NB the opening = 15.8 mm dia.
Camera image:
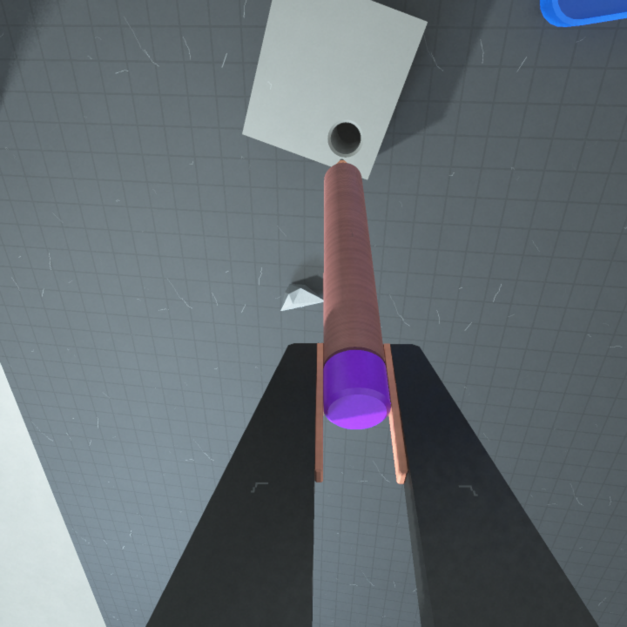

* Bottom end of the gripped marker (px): (341, 160)
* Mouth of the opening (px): (345, 138)
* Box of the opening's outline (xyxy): [330, 122, 360, 154]
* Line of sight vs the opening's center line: 10.4°
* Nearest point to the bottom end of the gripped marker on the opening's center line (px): (334, 160)
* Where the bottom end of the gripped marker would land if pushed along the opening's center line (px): (351, 138)

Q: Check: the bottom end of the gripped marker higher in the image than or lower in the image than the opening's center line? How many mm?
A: Higher, 0.3 mm

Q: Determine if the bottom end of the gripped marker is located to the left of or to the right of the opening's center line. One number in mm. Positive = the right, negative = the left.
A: 3.0

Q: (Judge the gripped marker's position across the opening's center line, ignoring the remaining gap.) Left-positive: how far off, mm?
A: -3.0 mm

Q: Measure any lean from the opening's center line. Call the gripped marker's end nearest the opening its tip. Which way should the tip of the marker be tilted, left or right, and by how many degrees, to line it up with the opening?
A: Right, 7.1 degrees

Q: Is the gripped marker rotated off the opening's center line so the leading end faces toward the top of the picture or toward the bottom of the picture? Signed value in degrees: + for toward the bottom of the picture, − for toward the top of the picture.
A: -12.4

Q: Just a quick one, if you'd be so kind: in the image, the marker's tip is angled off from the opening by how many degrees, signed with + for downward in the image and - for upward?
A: -12.4°
